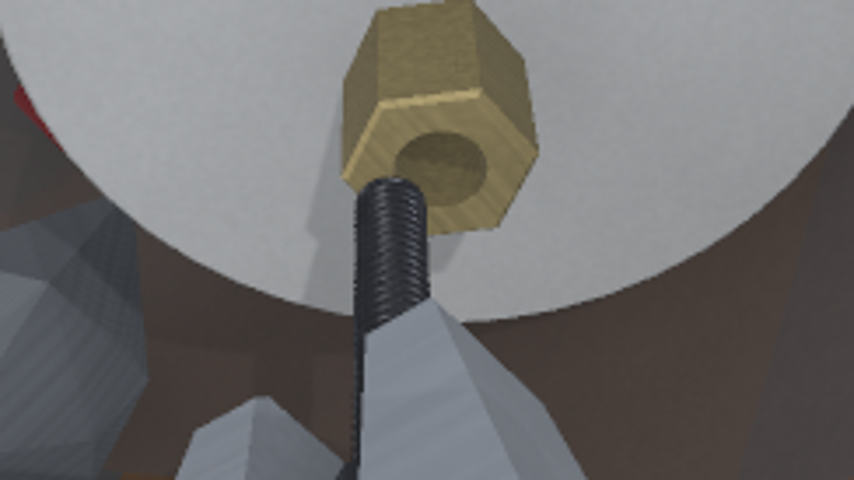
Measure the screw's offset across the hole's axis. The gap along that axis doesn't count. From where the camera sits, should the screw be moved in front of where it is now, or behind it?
in front
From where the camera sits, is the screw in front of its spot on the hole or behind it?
behind
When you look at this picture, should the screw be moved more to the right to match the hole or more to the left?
right
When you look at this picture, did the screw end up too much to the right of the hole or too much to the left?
left
